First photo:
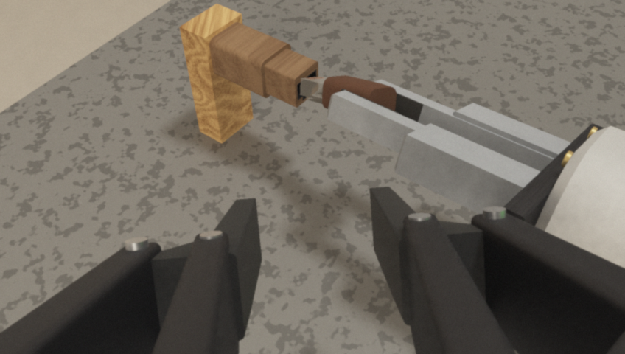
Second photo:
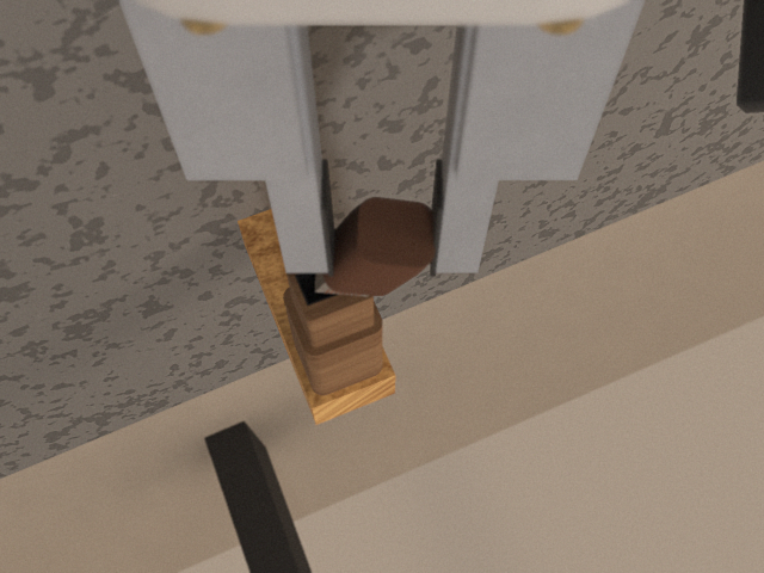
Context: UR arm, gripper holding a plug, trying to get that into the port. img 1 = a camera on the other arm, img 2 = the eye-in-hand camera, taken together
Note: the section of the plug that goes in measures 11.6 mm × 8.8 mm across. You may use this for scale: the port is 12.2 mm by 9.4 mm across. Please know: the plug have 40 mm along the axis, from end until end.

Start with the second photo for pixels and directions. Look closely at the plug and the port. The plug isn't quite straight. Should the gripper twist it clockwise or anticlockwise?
anticlockwise

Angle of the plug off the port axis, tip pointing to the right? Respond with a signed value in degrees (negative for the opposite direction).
-14

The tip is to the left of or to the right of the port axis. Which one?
right

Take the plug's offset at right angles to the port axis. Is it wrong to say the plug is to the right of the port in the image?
No

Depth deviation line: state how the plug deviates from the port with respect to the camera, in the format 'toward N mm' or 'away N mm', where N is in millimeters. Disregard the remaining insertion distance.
toward 2 mm

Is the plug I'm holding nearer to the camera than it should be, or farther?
It's nearer than it should be.

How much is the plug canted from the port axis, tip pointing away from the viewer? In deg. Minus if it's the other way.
16

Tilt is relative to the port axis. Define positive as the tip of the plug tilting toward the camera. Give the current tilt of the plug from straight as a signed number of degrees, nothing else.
-16
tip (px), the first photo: (311, 85)
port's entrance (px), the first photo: (307, 84)
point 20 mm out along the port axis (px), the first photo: (346, 102)
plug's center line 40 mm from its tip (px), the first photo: (381, 103)
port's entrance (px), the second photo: (328, 280)
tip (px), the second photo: (341, 279)
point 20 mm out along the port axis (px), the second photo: (323, 236)
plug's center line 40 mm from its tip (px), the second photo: (396, 232)
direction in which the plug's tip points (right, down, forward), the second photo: [-0.28, 0.19, 0.94]
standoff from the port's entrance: 4 mm
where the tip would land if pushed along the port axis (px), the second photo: (342, 287)
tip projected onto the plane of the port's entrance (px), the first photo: (303, 82)

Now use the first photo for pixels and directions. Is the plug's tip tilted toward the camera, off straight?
No.

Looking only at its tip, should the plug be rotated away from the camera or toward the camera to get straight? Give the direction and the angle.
Toward the camera, 20°
